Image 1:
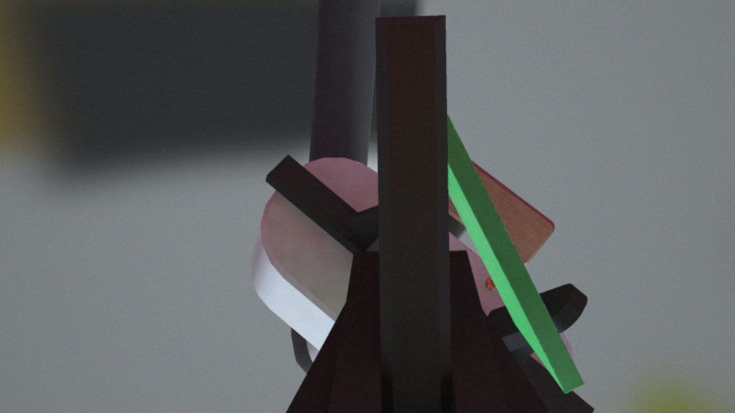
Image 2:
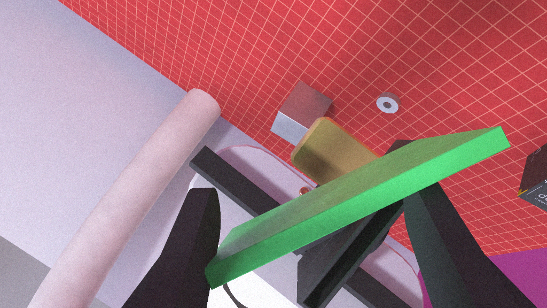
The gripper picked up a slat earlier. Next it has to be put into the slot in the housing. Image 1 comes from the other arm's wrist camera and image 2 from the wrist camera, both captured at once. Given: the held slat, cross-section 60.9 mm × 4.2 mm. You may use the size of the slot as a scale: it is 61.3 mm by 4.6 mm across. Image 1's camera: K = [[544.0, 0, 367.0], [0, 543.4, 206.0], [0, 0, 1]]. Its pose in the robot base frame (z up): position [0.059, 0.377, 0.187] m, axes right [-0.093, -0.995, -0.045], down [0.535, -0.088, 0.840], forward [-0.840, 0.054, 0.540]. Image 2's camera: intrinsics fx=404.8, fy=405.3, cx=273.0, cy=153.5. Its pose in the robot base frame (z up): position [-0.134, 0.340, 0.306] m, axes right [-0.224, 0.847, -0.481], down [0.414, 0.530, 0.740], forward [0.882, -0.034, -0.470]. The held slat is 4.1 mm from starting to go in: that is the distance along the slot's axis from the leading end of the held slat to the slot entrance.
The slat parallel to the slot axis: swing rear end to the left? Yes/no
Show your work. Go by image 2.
Leading end at (327, 190)
30 mm back along its center line: (342, 200)
If it were straight, that would be at (336, 207)
The difference has a component of 5.9 px to the right
At about 4.52 px/mm, that's 5.9 / 4.52 = 1.3 mm
Its rear end leans asin(1.3 / 30) = 2° that way, so its leading end points to the left
Final answer: Yes
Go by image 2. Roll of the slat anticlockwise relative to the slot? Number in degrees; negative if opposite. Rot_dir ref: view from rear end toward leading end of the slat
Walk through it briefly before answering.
Across its leading end, its midline runs from (235, 234) to (420, 145)
Matched to the slot, that would run from (264, 271) to (390, 109)
So it's rolled about 26° clockwise
Final answer: -26
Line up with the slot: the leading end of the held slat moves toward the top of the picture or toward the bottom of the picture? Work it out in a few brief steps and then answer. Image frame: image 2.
Leading end at (327, 190), slot at (371, 231)
Gap along the axis ≈ 4.1 mm
Pushed straight in, it lands at (326, 188)
Its miss has a component of 41.8 px toward the top of the picture
Scale that way ≈ 3.24 px/mm
Offset = 41.8 / 3.24 = 12.9 mm
Final answer: Down
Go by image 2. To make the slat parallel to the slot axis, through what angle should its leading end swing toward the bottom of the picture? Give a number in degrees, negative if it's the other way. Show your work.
Leading end at (327, 190)
30 mm back along its center line: (342, 200)
If it were straight, that would be at (336, 207)
The difference has a component of 7.9 px toward the top of the picture
At about 4.46 px/mm, that's 7.9 / 4.46 = 1.8 mm
Its rear end leans asin(1.8 / 30) = 3° that way, so its leading end points toward the bottom of the picture
Final answer: -3
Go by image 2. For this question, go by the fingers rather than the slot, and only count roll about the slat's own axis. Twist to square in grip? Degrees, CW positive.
+23°
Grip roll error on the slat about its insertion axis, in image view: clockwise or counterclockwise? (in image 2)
counterclockwise
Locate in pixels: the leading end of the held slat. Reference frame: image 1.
(505, 251)
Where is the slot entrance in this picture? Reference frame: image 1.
(408, 264)
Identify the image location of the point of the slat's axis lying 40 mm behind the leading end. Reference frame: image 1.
(475, 226)
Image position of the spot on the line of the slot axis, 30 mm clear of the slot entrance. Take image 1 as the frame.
(405, 249)
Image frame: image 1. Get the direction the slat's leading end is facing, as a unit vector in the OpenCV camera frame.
[-0.06, 0.08, -0.99]
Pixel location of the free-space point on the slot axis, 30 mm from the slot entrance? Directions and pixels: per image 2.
(394, 260)
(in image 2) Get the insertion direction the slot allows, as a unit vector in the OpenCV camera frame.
[0.06, -0.04, 1.00]
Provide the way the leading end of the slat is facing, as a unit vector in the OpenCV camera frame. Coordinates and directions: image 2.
[0.02, 0.02, 1.00]
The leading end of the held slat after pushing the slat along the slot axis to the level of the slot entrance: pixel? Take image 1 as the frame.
(509, 253)
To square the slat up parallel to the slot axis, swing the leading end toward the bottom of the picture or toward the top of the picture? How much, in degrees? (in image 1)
Up, 4°
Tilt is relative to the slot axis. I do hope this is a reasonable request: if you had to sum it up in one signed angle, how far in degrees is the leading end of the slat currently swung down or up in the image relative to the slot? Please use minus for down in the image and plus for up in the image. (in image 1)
-4°
